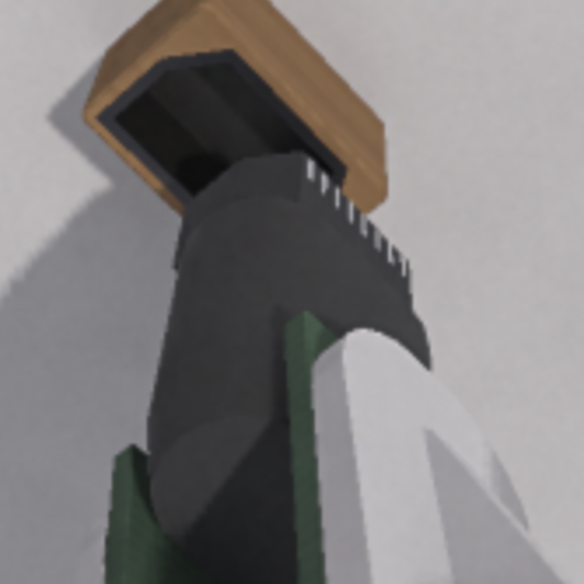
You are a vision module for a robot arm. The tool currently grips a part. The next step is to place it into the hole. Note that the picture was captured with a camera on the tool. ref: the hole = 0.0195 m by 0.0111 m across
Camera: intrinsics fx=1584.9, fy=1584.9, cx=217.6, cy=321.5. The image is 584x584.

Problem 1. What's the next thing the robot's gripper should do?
Move the part 0.7 cm left and 0.2 cm to the near side. Then guide it straight in.
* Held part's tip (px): (309, 243)
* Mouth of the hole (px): (235, 156)
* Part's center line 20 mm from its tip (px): (302, 369)
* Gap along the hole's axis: 1.1 cm
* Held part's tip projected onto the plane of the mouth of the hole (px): (312, 186)
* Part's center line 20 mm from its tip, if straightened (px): (302, 369)
